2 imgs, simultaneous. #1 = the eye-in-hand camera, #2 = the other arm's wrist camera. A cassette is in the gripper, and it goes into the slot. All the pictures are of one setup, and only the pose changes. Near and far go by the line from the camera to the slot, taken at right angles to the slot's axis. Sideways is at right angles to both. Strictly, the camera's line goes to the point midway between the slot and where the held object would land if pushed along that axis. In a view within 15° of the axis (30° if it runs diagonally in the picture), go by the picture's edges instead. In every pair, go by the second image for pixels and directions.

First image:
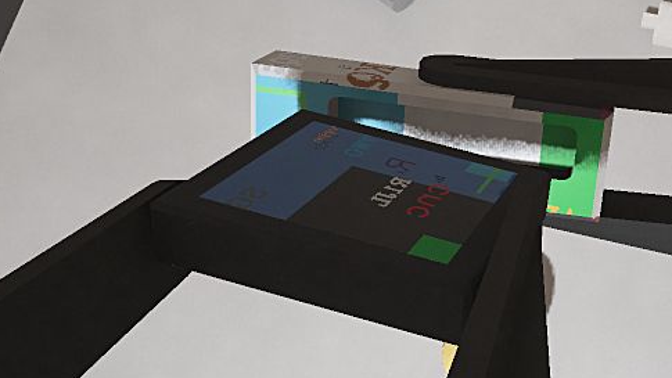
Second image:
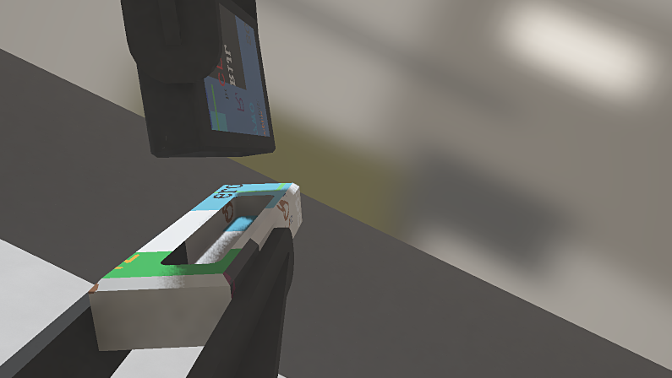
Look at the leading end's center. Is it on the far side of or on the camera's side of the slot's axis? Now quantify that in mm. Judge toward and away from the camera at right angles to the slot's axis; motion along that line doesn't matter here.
Far side, 2.1 mm

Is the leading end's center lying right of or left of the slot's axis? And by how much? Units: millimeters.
Right, 1.4 mm

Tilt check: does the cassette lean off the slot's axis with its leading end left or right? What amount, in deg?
Right, 2°

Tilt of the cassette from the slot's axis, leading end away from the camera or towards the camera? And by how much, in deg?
Towards, 13°
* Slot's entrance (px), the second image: [228, 222]

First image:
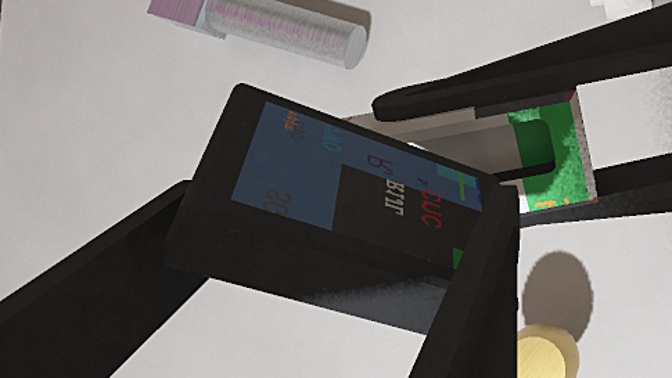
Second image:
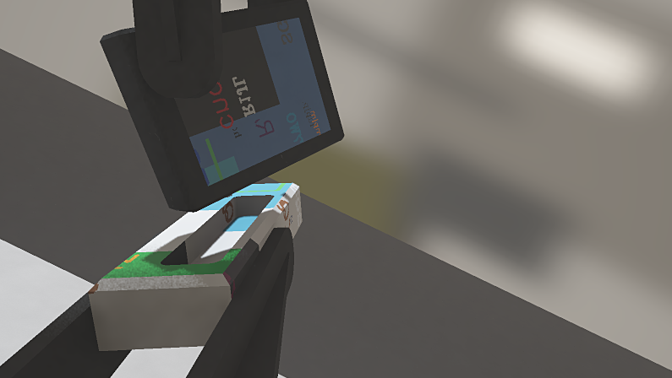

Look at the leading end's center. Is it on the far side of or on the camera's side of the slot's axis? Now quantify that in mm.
Far side, 5.5 mm

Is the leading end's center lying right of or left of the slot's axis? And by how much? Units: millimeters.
Right, 12.4 mm

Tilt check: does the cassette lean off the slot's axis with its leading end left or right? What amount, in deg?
Right, 13°

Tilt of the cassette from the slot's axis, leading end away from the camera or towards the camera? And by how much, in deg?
Away, 2°
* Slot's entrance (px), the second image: [228, 222]

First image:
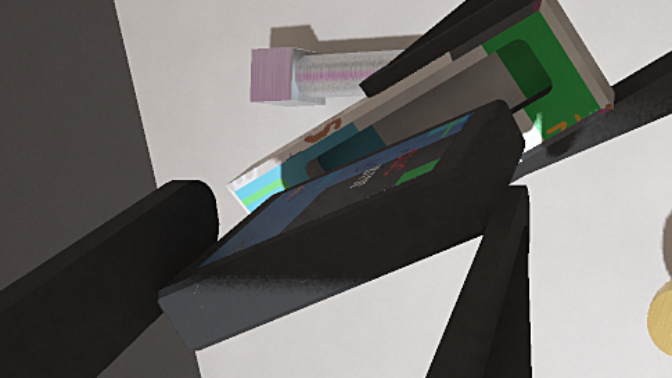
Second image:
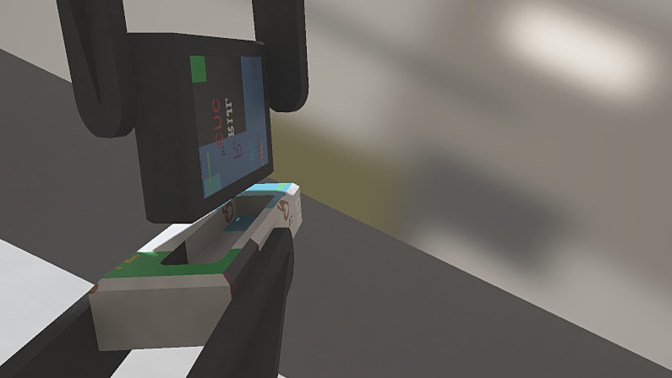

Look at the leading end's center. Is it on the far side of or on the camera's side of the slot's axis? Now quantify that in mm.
Far side, 9.6 mm

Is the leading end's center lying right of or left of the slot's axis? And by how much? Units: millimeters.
Left, 0.9 mm

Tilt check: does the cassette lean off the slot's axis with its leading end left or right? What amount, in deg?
Left, 1°
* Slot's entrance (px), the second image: [228, 222]

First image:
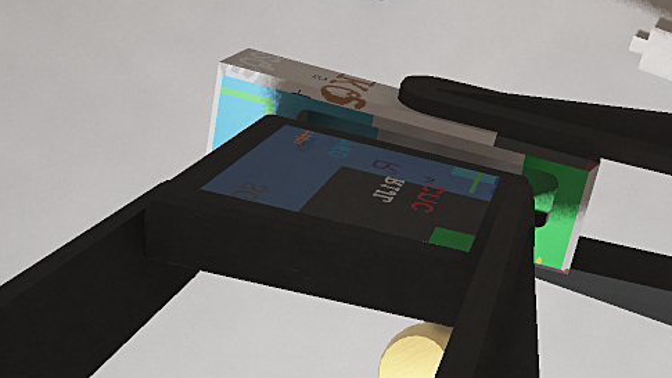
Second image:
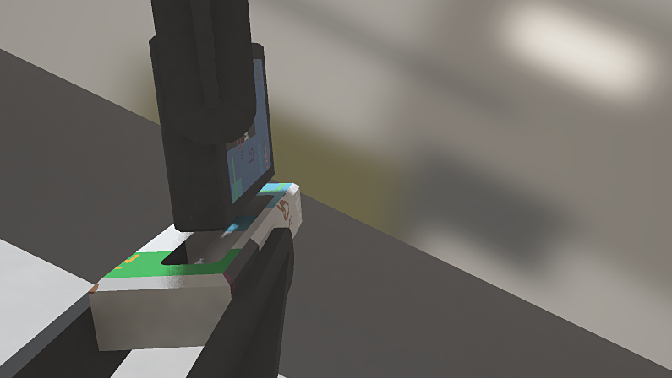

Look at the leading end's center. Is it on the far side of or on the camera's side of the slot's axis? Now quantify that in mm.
Far side, 4.9 mm

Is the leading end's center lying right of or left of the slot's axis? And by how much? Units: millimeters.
Right, 2.3 mm

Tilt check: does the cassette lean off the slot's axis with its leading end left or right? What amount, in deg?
0°

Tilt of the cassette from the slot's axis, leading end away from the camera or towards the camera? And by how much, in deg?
0°
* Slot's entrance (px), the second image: [228, 222]

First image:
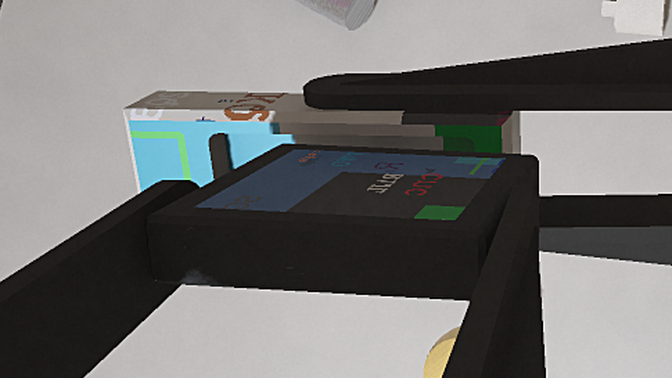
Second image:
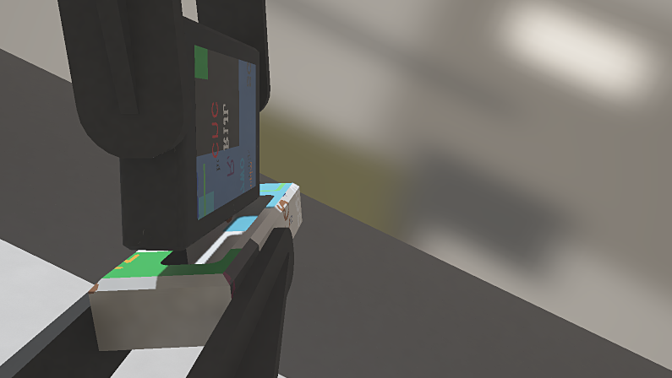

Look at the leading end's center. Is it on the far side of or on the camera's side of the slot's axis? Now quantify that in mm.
Camera's side, 15.2 mm

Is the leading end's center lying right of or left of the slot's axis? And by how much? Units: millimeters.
Left, 5.2 mm

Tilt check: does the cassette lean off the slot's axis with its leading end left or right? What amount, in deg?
Left, 5°

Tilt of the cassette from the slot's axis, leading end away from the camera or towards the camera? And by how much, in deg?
Towards, 4°
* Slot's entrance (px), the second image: [228, 222]
